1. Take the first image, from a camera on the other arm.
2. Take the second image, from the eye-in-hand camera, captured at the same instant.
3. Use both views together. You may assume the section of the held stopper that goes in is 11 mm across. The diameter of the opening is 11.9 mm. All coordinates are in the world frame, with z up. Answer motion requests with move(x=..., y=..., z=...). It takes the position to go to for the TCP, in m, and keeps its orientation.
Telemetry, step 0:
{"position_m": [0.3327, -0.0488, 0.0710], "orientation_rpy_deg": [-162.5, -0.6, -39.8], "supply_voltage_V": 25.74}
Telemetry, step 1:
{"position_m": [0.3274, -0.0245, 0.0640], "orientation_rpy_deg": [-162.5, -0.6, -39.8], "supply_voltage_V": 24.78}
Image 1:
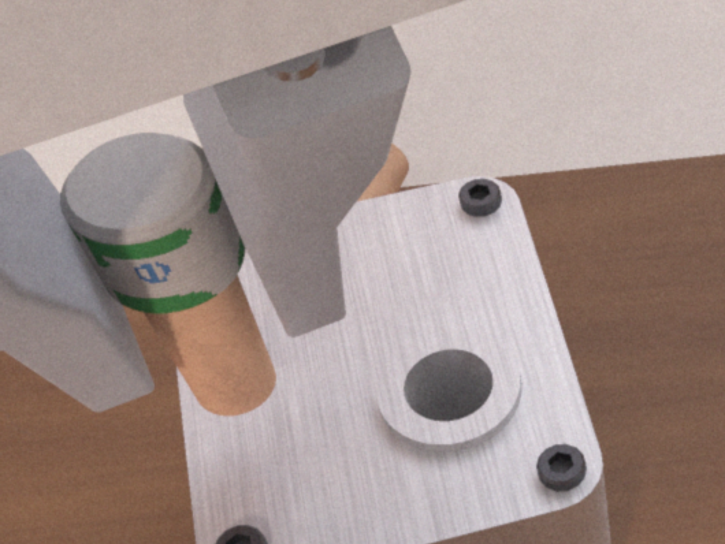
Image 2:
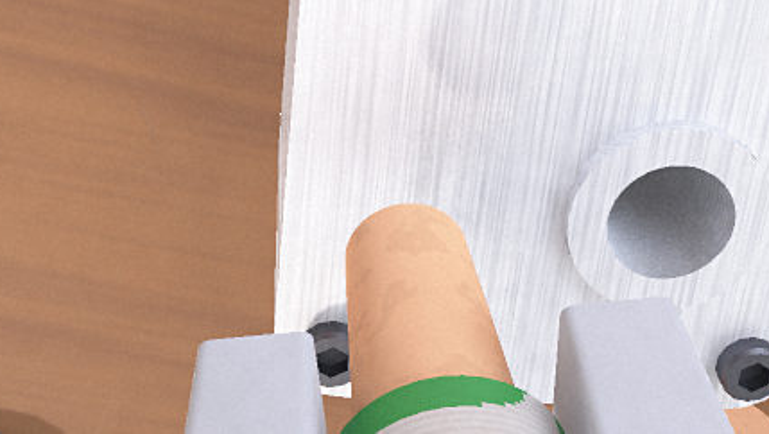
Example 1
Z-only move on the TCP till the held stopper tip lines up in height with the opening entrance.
move(x=0.3274, y=-0.0245, z=0.0551)

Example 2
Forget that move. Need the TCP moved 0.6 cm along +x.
move(x=0.3334, y=-0.0245, z=0.0640)
